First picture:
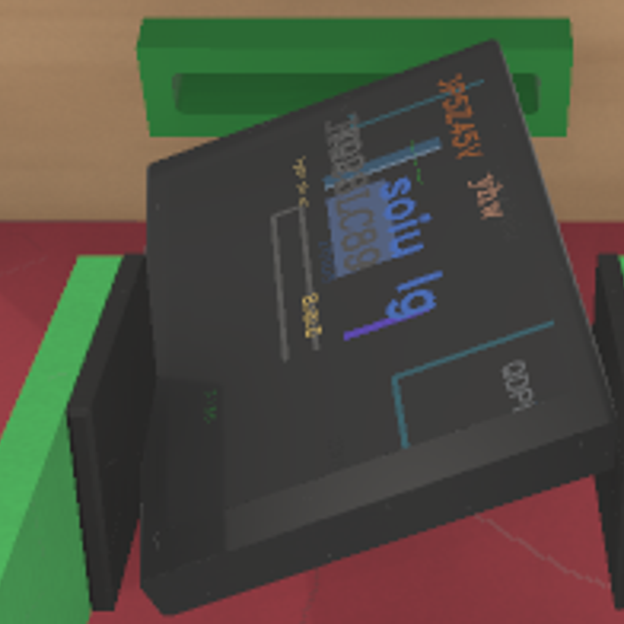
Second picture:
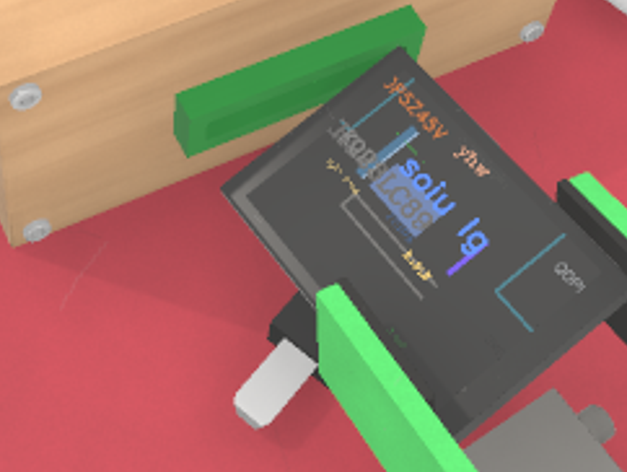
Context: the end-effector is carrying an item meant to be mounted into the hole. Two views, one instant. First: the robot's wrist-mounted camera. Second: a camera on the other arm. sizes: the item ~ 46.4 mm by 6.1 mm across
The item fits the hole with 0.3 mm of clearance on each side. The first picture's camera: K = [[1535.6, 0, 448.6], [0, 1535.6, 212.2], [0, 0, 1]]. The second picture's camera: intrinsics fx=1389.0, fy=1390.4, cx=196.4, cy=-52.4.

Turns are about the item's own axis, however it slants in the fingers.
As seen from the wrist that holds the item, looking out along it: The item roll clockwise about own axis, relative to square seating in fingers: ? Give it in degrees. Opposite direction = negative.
-19.1

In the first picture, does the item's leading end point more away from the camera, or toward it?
Away

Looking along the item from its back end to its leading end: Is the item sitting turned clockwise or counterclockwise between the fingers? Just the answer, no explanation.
Counterclockwise

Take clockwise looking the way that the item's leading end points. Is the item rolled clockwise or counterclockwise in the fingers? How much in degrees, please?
Counterclockwise, 19.1°

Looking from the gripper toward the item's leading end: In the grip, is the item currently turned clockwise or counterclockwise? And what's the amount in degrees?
Counterclockwise, 19.1°
